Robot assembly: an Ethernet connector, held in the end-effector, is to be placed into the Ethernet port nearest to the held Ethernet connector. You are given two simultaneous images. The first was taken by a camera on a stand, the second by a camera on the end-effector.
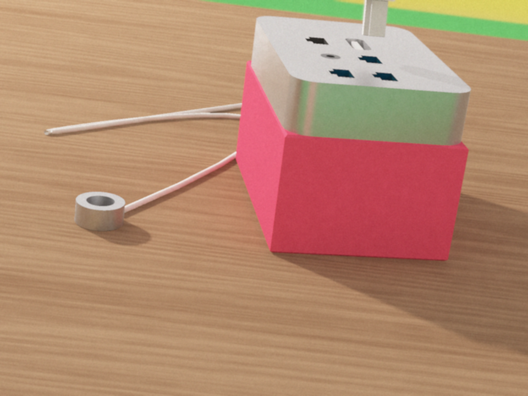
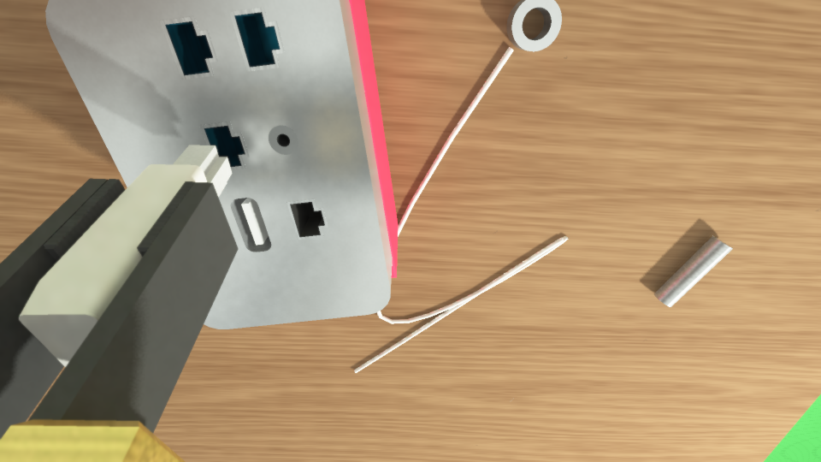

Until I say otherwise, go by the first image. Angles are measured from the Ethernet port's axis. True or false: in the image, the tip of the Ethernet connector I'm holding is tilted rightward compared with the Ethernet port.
True
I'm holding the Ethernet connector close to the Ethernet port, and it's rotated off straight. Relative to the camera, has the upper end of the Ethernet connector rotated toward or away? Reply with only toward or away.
away
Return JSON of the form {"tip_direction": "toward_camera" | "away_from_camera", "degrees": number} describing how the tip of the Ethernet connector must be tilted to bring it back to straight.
{"tip_direction": "away_from_camera", "degrees": 11}
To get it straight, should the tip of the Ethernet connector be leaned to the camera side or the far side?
Lean it 11° to the far side.
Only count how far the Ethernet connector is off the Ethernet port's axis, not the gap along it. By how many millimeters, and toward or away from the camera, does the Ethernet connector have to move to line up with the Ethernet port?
2 mm toward the camera.
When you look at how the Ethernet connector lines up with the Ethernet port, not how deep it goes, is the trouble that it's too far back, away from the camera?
Yes
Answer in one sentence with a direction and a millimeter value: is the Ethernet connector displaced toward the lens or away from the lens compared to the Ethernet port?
It is displaced 2 mm away from the lens.
